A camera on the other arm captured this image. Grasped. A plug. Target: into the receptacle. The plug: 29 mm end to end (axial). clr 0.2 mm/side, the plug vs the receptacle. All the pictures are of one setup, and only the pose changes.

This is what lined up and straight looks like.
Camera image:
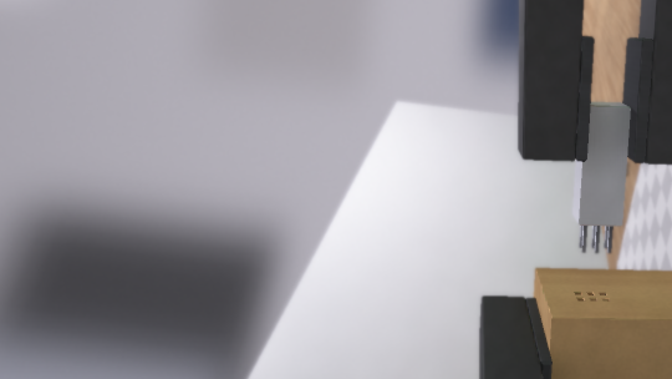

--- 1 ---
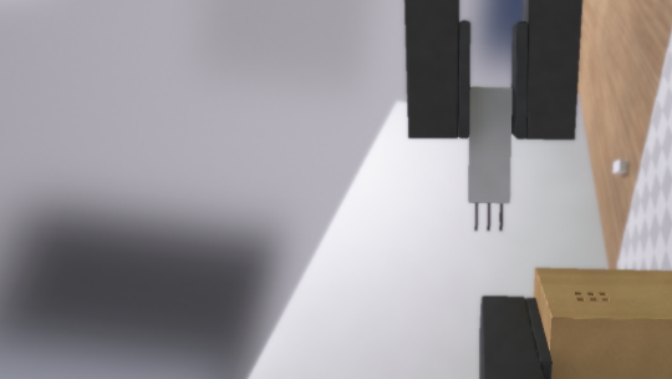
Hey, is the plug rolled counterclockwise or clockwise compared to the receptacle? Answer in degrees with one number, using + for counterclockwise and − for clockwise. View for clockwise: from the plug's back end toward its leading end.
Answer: -4
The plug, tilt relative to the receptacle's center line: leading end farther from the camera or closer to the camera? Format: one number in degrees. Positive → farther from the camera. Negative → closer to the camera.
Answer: -4
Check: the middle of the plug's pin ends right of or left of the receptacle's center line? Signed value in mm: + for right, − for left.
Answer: -21.6
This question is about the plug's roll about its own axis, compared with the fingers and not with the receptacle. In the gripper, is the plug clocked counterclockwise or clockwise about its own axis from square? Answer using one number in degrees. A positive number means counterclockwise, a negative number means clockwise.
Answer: -4
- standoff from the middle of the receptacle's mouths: 11.2 mm

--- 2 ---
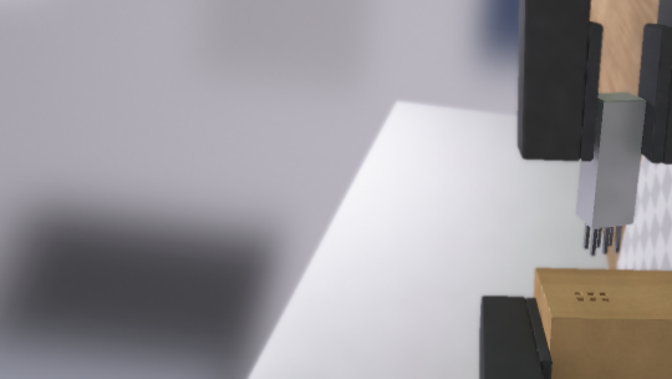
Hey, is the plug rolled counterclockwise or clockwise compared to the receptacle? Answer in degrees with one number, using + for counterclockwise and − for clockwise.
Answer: 17
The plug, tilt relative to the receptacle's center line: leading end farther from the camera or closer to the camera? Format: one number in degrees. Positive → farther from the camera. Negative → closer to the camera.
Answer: 6
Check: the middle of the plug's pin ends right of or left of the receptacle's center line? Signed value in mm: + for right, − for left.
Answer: 1.1
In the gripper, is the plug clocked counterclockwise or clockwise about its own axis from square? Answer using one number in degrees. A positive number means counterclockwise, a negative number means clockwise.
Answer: 17
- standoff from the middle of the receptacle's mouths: 12.5 mm

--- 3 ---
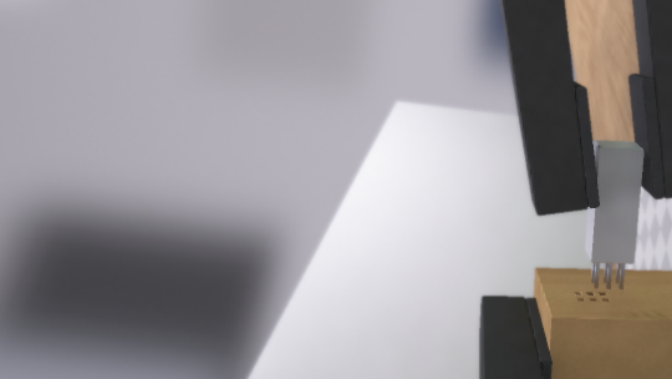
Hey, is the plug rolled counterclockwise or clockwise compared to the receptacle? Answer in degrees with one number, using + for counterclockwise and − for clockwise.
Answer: -1
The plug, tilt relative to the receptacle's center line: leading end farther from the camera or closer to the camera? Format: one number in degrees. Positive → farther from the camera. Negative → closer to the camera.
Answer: 2
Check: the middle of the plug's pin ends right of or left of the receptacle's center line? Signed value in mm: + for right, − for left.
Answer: 2.8
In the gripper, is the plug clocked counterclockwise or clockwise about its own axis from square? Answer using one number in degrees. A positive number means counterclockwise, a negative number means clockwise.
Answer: 0
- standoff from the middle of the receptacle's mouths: 1.6 mm

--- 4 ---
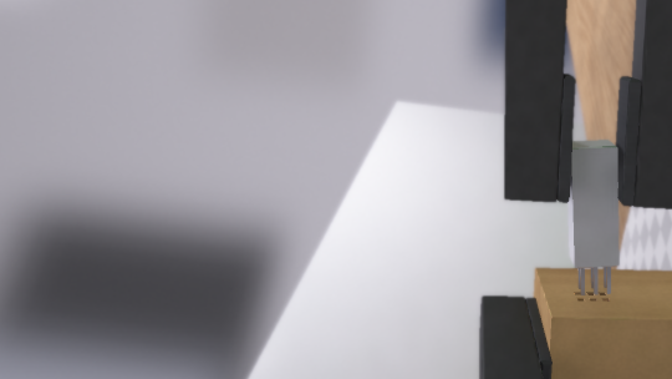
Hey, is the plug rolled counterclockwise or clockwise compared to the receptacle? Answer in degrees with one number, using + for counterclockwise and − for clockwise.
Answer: -1
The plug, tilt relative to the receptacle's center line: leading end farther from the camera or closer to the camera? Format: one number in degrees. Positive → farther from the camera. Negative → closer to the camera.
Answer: 2
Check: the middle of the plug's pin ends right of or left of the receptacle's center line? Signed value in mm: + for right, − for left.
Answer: 0.4
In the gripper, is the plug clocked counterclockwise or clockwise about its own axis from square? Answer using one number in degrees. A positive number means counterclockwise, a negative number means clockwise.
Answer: 4
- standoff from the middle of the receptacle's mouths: 2.3 mm

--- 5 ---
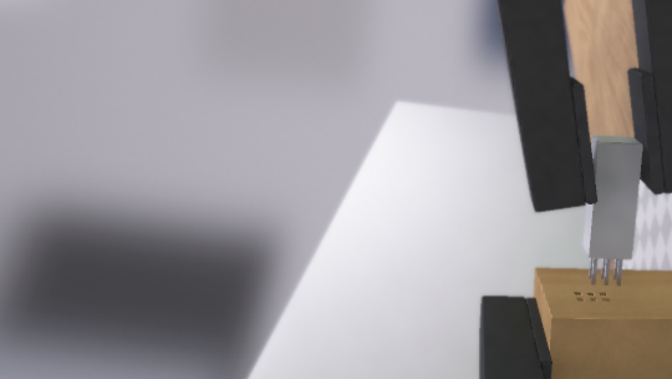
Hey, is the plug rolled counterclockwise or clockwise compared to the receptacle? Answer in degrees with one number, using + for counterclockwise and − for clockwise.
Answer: -2
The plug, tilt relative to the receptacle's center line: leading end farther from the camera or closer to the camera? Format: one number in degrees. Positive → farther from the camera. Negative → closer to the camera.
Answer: 1
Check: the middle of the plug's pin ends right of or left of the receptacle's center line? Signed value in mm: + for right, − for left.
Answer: 2.3
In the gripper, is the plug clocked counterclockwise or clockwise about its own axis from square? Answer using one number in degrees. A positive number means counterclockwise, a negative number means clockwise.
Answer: 0
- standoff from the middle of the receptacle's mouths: 2.6 mm

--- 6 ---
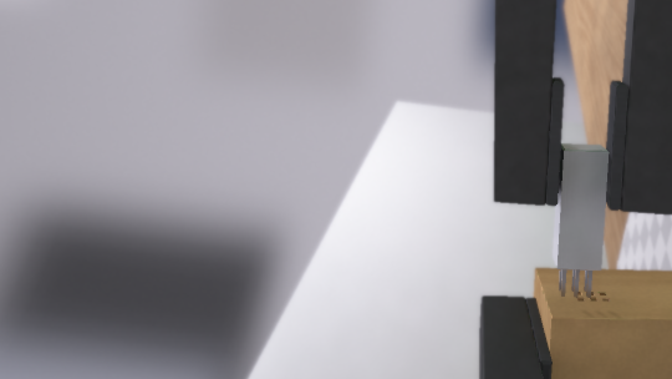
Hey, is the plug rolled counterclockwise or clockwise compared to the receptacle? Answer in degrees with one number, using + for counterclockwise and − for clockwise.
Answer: -1
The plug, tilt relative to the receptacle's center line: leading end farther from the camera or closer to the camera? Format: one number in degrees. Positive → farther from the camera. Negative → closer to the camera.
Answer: 0
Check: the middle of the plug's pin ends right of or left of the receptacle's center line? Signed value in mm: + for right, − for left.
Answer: -3.4
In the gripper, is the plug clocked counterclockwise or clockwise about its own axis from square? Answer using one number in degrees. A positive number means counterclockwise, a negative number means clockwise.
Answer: 7
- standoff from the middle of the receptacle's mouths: 1.2 mm

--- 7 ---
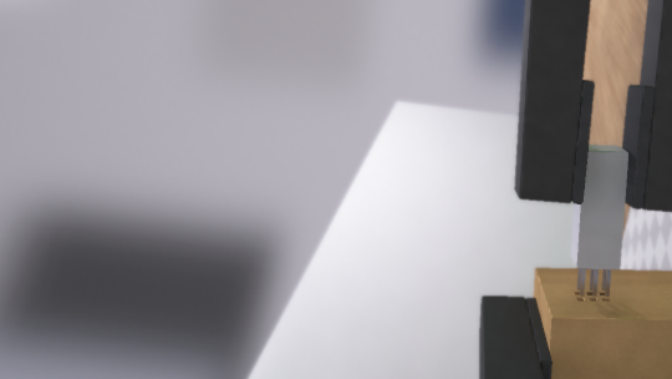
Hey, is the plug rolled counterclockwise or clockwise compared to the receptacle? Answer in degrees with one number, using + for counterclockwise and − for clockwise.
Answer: 0
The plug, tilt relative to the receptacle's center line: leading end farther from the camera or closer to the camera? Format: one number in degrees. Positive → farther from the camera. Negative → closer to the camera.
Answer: 0
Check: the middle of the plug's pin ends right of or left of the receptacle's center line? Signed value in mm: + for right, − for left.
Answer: 0.1
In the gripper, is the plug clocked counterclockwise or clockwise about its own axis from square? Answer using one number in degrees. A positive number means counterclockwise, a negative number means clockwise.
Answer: 0
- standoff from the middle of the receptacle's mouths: 0.8 mm
